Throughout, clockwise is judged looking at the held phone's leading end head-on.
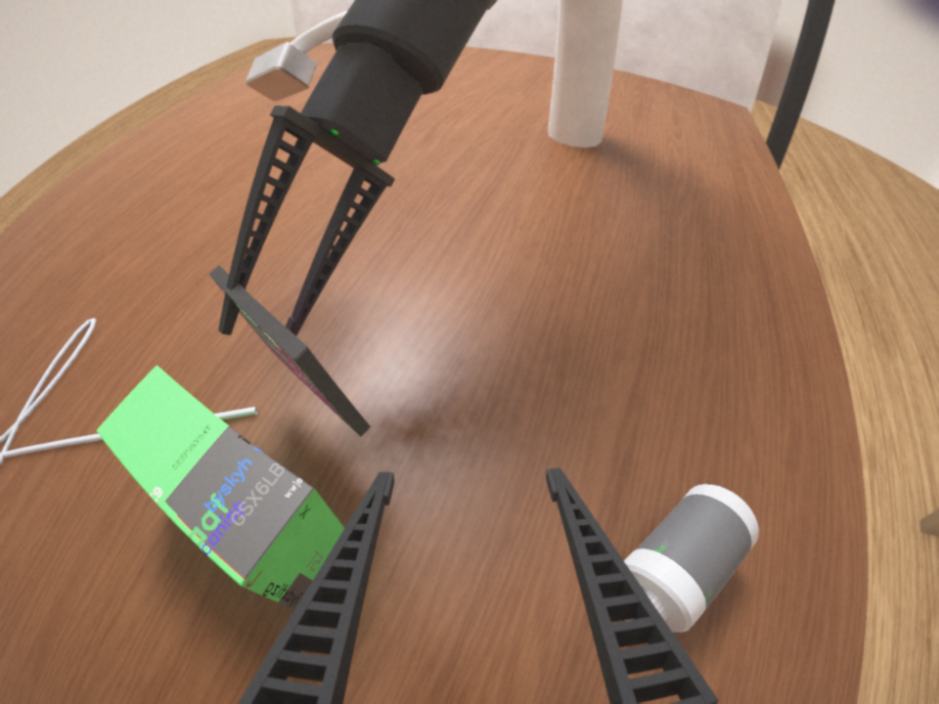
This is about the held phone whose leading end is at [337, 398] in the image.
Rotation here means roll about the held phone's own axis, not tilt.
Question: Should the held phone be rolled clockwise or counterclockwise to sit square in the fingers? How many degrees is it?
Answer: 30.8° counterclockwise
